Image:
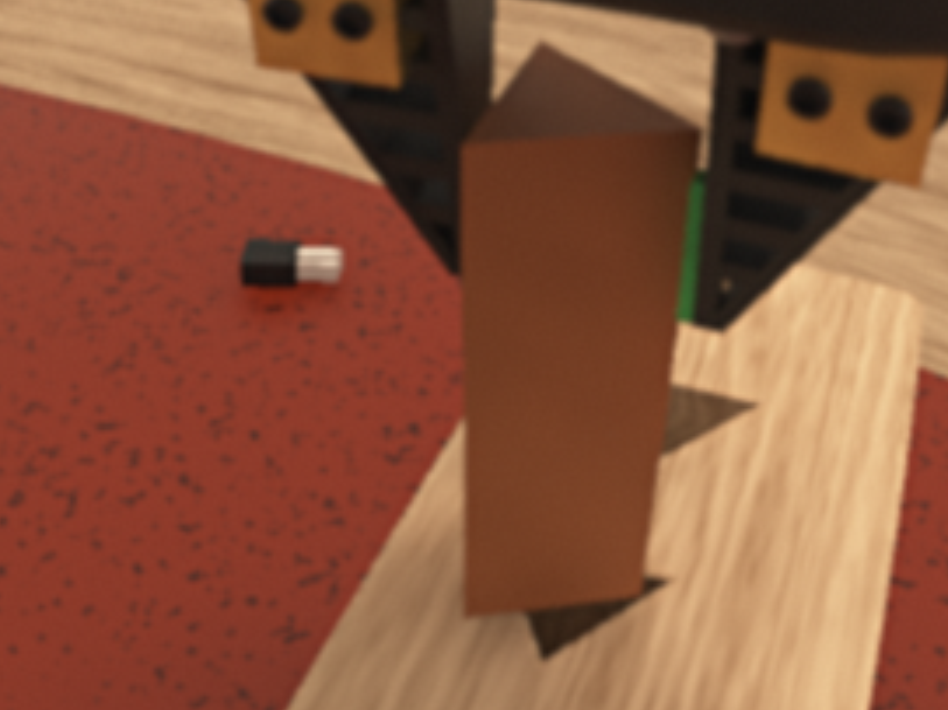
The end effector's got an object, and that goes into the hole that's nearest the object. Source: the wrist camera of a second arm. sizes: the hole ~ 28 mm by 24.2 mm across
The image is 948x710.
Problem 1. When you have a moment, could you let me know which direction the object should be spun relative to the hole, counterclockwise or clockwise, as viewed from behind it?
Counterclockwise
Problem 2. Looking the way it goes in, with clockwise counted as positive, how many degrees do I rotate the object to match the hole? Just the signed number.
-31
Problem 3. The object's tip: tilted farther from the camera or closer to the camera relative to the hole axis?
farther
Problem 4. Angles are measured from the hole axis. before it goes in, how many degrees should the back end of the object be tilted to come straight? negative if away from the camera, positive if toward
-7°
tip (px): (542, 568)
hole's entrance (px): (571, 589)
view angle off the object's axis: 41 deg
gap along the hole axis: 3.2 mm
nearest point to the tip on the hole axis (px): (573, 574)
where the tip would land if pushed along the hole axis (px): (540, 583)
